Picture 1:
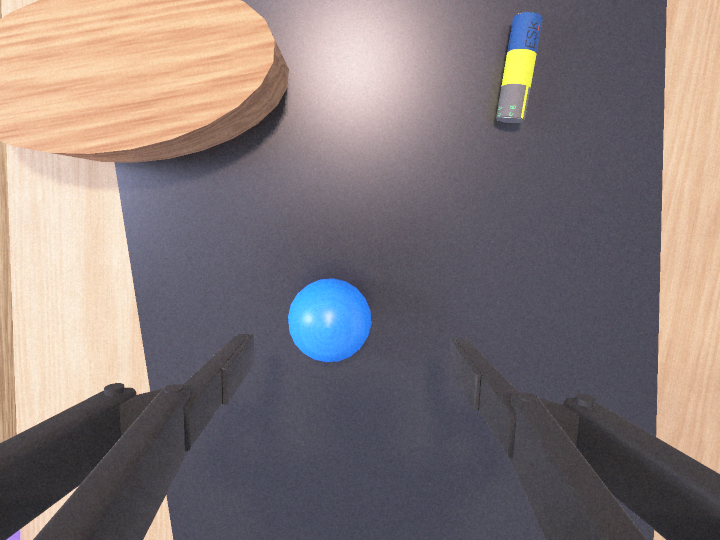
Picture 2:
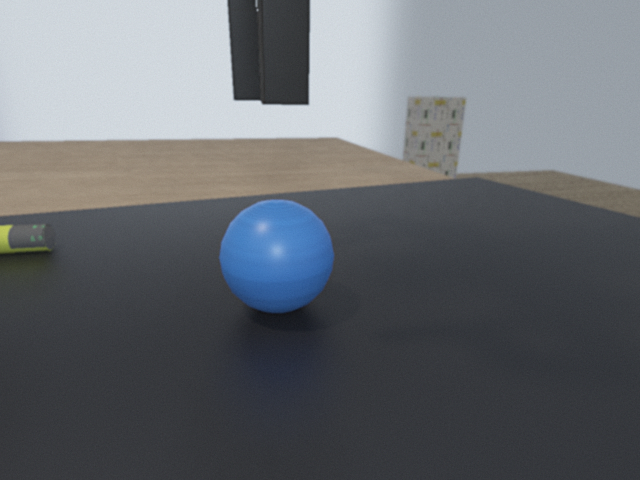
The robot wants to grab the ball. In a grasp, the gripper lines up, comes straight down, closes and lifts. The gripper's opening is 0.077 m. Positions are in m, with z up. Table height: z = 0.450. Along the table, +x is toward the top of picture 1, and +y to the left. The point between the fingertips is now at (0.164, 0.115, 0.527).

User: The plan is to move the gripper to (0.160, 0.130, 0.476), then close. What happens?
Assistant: It's held firmly, and lifts cleanly.

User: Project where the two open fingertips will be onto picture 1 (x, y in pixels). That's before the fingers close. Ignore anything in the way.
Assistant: (248, 322) and (398, 326)
